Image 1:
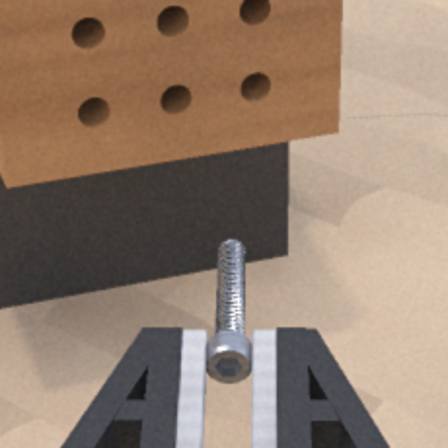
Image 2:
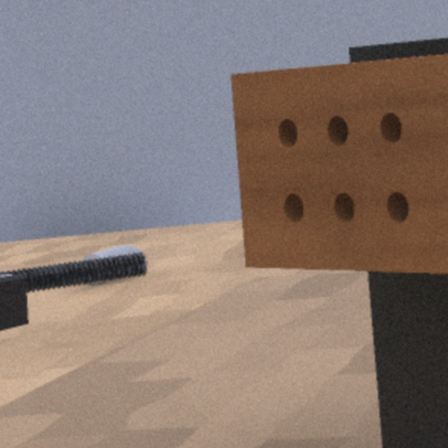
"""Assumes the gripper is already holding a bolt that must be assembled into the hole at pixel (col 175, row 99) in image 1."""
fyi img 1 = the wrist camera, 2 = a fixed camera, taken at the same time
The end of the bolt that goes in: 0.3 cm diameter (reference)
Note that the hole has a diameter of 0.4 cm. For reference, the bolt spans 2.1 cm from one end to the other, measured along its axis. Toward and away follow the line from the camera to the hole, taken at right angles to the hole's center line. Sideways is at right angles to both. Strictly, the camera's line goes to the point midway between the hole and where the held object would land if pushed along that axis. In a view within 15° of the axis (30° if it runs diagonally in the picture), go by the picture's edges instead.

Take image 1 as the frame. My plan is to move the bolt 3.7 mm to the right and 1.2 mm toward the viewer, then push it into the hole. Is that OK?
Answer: Not yet. Tilt the bolt's rear end 17 degrees to the right and 9 degrees away from the viewer, pivoting on its tip. Then make that move, and slide it straight in.
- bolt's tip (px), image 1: (232, 250)
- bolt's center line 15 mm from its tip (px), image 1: (229, 332)
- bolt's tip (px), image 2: (143, 263)
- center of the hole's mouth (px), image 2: (344, 207)
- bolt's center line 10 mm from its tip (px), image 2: (61, 275)
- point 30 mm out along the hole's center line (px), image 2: (159, 240)
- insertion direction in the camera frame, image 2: [0.68, 0.00, 0.74]
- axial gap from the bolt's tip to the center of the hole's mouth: 30.4 mm
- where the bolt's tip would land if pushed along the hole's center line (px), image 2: (331, 228)
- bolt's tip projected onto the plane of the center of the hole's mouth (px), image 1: (154, 123)

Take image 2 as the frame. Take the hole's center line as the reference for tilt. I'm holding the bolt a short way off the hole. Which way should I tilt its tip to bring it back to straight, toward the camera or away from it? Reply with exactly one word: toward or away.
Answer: away

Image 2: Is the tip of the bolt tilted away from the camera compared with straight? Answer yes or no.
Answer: no

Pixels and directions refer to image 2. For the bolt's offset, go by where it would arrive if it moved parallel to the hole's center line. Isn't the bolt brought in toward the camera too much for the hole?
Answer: No
